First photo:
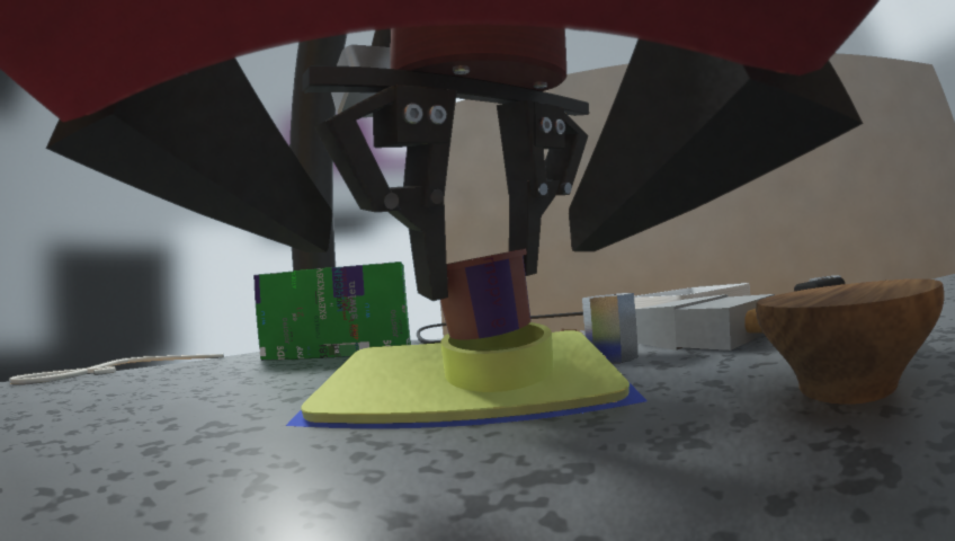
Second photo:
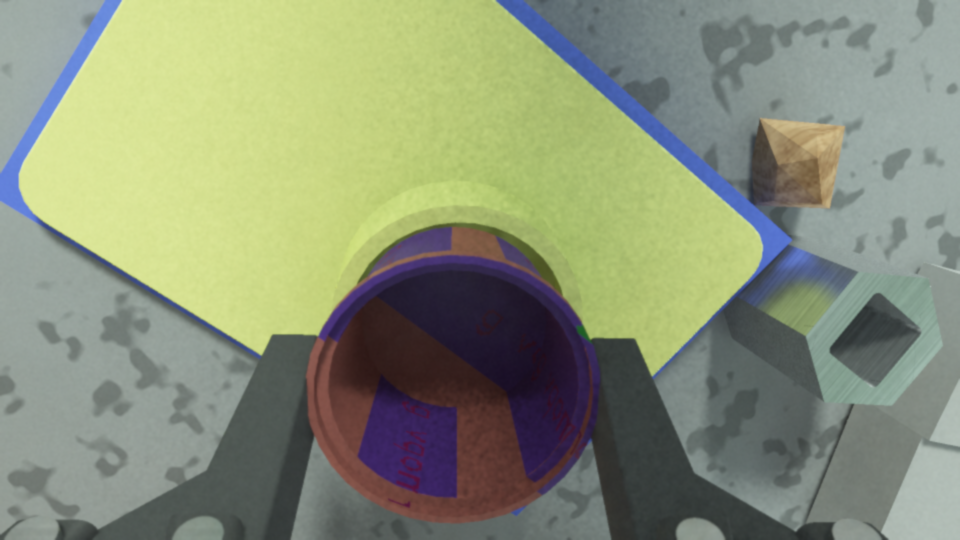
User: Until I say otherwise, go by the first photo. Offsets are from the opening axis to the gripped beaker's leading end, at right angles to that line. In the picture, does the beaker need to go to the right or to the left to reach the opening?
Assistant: It needs to go to the right.

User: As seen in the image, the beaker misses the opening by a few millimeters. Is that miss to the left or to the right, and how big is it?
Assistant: To the left, 1.9 mm

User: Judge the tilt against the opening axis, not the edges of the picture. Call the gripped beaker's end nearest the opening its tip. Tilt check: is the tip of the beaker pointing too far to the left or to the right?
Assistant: right

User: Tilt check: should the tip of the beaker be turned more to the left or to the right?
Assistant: left

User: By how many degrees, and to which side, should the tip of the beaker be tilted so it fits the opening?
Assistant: 6° to the left

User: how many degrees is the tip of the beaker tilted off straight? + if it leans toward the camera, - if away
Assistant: +3°

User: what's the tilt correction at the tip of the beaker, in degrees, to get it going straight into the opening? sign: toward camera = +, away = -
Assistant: -3°

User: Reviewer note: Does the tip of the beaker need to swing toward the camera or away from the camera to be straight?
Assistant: The tip needs to swing 3° away from the camera.

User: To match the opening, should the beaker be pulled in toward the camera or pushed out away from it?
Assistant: Pulled in

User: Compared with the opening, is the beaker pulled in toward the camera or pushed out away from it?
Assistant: Pushed out

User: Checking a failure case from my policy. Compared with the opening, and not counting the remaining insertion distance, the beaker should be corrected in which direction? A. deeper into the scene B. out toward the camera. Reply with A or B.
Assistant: B
